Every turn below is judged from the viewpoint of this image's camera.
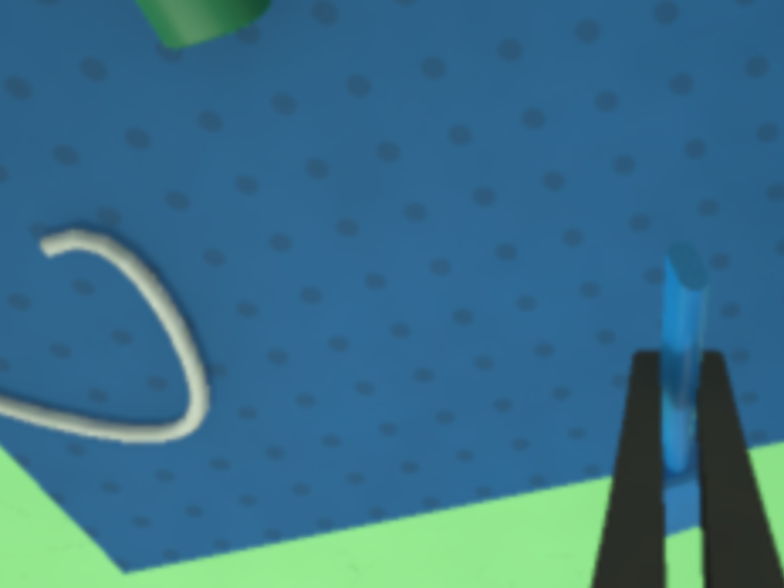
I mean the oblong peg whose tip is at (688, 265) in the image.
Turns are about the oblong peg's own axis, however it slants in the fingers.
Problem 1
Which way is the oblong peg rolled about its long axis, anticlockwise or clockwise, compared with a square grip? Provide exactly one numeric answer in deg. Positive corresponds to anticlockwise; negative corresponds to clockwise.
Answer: 19.1

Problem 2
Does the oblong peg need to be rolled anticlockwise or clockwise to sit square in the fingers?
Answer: clockwise

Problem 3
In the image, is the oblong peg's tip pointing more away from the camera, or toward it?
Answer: toward
